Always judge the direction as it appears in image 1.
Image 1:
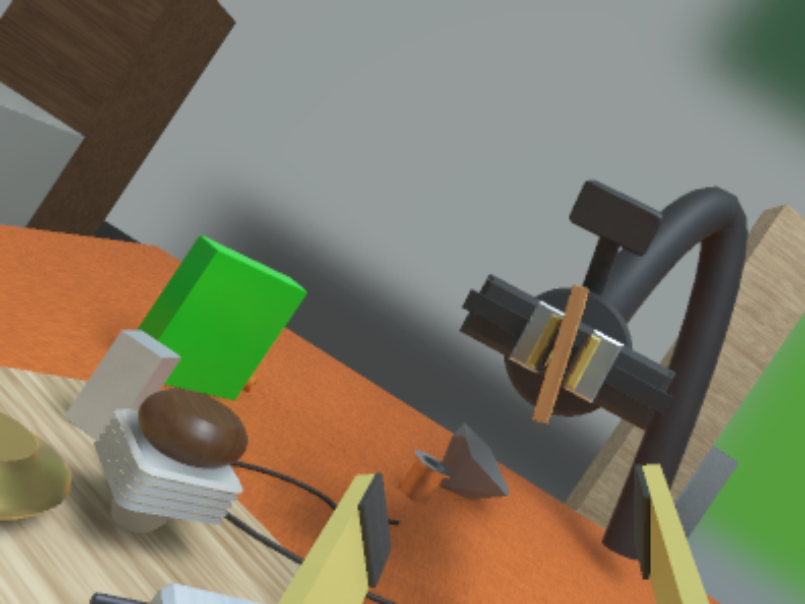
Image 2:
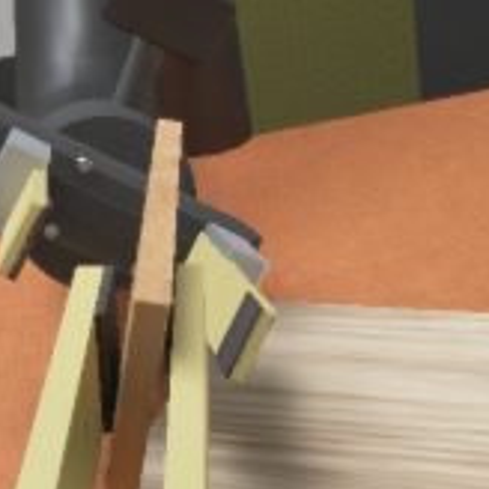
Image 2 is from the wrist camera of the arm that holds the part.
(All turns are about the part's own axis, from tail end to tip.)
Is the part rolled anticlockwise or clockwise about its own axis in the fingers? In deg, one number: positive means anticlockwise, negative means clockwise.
11
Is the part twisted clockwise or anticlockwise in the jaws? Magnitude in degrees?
anticlockwise, 11°
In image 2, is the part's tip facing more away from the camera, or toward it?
away
